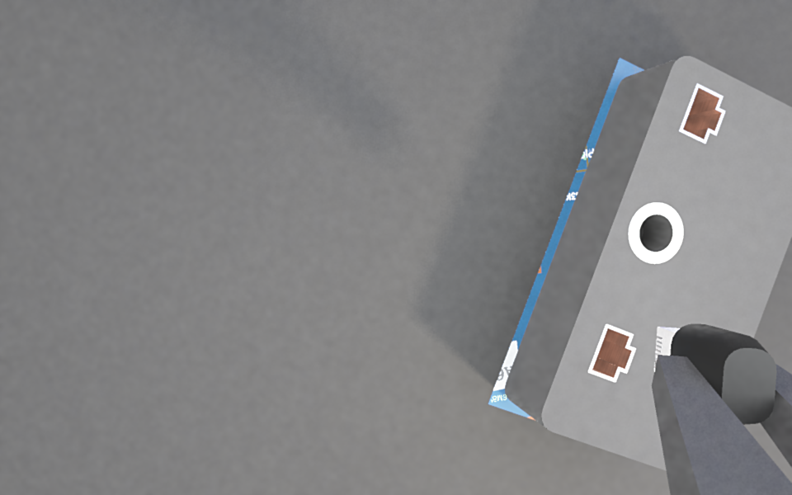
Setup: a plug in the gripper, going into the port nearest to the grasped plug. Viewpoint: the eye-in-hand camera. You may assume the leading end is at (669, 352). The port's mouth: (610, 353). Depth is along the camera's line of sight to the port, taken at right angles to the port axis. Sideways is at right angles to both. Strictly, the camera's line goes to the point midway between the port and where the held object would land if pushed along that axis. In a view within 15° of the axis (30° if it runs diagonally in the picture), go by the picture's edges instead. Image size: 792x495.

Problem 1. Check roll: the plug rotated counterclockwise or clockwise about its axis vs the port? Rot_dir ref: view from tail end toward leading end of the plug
Counterclockwise
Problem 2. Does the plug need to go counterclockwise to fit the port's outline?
No
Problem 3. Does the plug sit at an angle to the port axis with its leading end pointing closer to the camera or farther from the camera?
Farther
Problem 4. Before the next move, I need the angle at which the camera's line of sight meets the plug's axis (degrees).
21.5°
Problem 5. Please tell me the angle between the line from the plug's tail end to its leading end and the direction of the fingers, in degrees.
19.3°
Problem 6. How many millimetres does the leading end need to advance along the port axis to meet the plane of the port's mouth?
23.8 mm
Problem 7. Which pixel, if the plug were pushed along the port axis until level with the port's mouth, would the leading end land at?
(614, 333)
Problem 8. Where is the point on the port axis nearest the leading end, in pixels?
(665, 375)
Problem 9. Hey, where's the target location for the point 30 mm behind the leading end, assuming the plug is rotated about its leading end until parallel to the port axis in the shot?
(769, 387)
